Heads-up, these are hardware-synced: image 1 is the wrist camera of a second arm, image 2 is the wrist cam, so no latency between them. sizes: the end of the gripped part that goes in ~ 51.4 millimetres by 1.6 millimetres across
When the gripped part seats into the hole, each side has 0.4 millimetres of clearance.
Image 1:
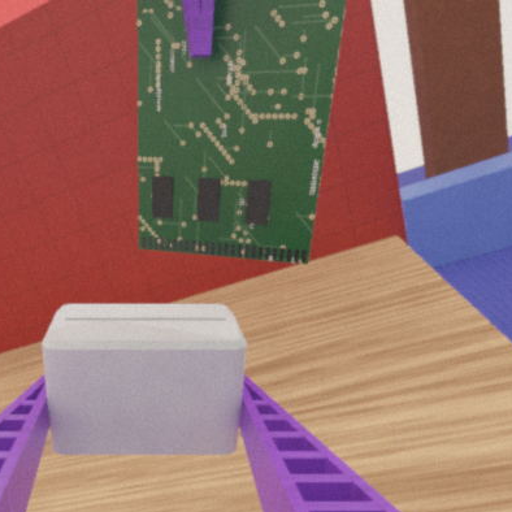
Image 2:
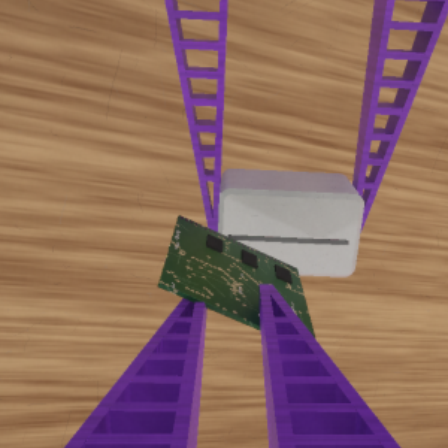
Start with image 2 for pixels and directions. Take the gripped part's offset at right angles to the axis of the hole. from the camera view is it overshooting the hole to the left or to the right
to the left
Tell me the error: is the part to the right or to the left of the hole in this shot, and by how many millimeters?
To the left, 20 millimeters
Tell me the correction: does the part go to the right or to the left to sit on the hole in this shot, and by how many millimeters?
To the right, 20 millimeters
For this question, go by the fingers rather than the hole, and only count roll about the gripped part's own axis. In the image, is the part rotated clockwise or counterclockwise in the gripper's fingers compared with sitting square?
clockwise
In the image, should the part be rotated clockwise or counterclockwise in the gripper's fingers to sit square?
counterclockwise
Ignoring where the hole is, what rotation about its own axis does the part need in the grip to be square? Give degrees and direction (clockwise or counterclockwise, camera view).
25° counterclockwise
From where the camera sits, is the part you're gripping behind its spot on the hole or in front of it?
In front
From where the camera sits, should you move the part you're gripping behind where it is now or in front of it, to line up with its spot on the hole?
Behind
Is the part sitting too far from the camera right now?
No
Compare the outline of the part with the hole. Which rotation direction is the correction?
Counterclockwise
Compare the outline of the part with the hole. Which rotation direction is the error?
Clockwise
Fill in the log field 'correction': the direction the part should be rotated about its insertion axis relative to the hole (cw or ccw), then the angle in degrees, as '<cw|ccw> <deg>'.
ccw 23
